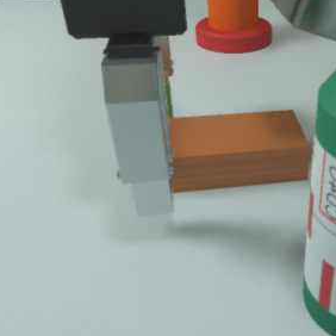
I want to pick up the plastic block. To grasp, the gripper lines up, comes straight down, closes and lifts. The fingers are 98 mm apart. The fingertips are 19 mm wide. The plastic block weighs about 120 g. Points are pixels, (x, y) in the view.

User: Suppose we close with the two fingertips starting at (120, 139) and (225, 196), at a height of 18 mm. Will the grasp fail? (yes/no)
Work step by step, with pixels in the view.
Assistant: Way in: clear.
The fingers overlap it by 9 mm from their tips.
They meet a corner or a slope.
That's too steep for friction to hold.
Answer: yes
